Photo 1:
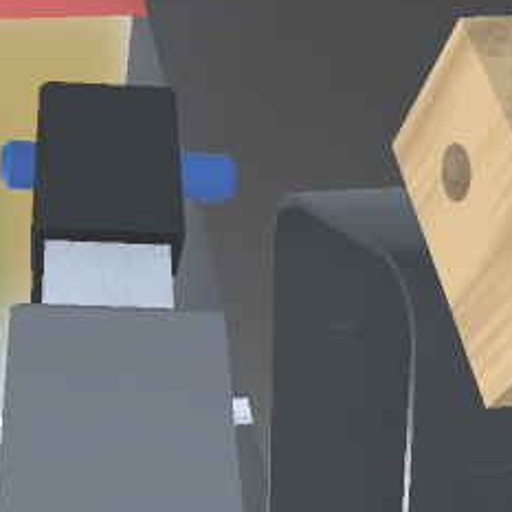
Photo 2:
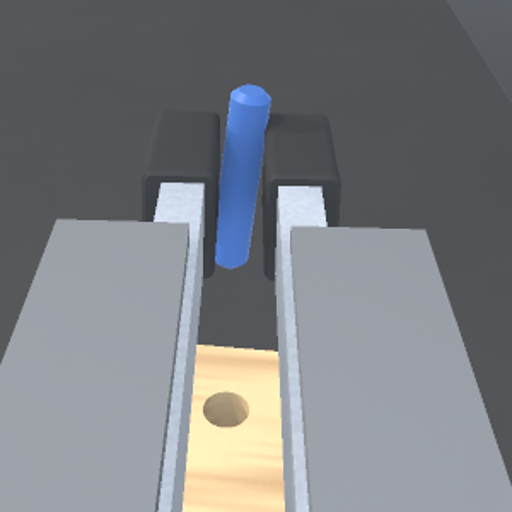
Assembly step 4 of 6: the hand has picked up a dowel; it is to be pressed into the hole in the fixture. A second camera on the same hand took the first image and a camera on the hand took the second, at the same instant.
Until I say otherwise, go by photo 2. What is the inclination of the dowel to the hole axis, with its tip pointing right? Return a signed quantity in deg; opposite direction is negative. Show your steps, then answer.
Tip at [228, 261]
30 mm back along its center line: [251, 91]
If it were straight, that would be at [230, 95]
The difference has a component of 20.9 px right
At about 6.72 px/mm, that's 20.9 / 6.72 = 3.1 mm
Its back end leans asin(3.1 / 30) = 6° that way, so its tip points left
Answer: -6

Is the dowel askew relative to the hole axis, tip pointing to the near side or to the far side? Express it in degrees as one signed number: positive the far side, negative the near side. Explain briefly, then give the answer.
Tip at [228, 261]
30 mm back along its center line: [251, 91]
If it were straight, that would be at [230, 95]
The difference has a component of 5.8 px to the far side
At about 3.23 px/mm, that's 5.8 / 3.23 = 1.8 mm
Its back end leans asin(1.8 / 30) = 3° that way, so its tip points to the near side
Answer: -3
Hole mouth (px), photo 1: [455, 172]
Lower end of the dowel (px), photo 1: [232, 179]
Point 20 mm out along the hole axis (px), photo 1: [311, 179]
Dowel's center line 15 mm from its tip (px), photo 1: [119, 171]
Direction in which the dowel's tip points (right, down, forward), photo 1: [0.98, 0.06, 0.17]
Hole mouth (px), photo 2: [226, 409]
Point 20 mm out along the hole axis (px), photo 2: [227, 316]
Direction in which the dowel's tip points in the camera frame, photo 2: [-0.11, 0.93, 0.34]
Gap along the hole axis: 30.5 mm
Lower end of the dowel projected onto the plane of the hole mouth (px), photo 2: [226, 405]
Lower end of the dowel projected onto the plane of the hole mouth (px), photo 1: [453, 168]
